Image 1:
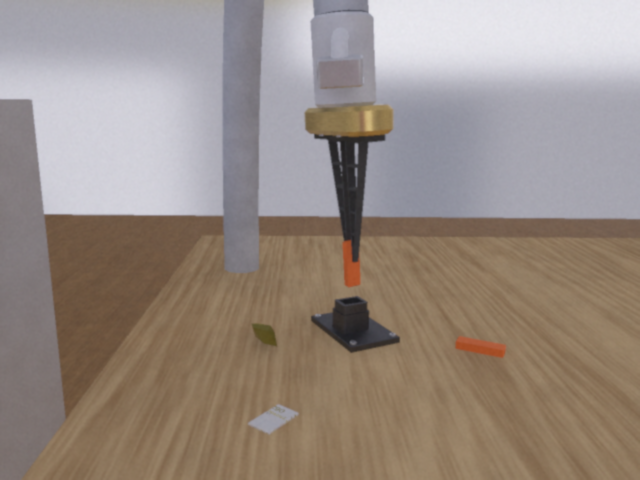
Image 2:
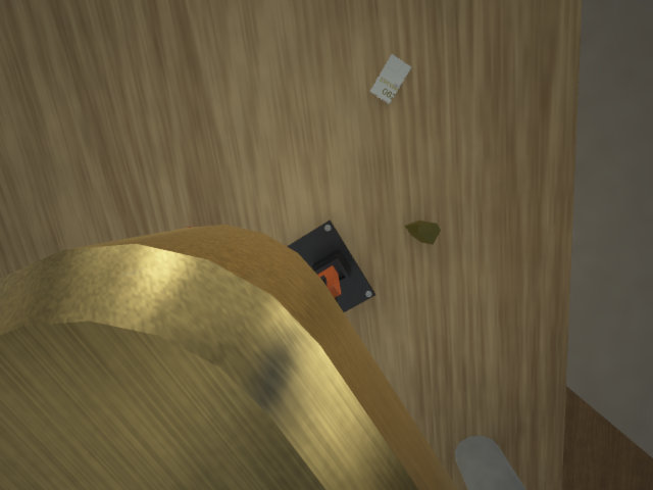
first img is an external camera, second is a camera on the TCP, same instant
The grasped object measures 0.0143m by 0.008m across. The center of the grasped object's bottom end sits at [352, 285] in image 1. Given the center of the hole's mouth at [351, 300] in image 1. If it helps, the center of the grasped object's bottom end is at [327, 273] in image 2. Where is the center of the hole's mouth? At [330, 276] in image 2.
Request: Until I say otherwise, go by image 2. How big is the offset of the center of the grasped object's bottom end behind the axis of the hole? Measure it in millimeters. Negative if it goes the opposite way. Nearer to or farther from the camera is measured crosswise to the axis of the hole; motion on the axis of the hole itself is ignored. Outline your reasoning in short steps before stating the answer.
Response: Image 2: tip at [327, 273], hole at [330, 276]
Image 1: tip at [352, 285], hole at [351, 300]
Let g be the gap along the axis, d the offset away from image 2's camera, and s the offset to the right in image 2
s ≈ -2.8 mm
In image 2 it looks -1.4 mm out along the axis: 0.31 g + 0.95 d + 0.02 s = -1.4
In image 1 it looks 15.5 mm out along the axis: 0.94 g + 0.33 d + 0.07 s = 15.5
Solving: g = 19.4 mm, d = -7.8 mm
Answer: -7.8
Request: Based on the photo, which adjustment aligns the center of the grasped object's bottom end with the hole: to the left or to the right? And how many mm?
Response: 2.8 mm right
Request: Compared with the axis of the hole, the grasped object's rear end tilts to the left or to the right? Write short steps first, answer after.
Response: Tip at [327, 273]
30 mm back along its center line: [327, 286]
If it were straight, that would be at [324, 286]
The difference has a component of 2.9 px to the right
At about 1.47 px/mm, that's 2.9 / 1.47 = 2.0 mm
Its rear end leans asin(2.0 / 30) = 4° that way, so its tip points to the left
Answer: right
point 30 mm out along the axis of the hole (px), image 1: [351, 273]
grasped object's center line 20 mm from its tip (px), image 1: [351, 266]
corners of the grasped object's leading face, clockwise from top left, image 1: [345, 285], [356, 283], [359, 285], [348, 287]
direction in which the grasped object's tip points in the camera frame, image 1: [0.05, 0.97, 0.24]
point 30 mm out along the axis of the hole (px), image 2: [328, 288]
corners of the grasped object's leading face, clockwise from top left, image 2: [319, 274], [332, 266], [336, 273], [323, 280]
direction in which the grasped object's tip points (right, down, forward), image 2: [0.00, -0.17, 0.99]
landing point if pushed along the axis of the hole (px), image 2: [329, 267]
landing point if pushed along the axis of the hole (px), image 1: [352, 303]
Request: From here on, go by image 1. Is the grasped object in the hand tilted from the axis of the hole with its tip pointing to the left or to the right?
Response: right
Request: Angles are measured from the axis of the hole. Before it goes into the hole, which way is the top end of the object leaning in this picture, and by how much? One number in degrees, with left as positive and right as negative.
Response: 4°
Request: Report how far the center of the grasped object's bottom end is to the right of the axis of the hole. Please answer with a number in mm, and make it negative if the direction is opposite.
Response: 1.0
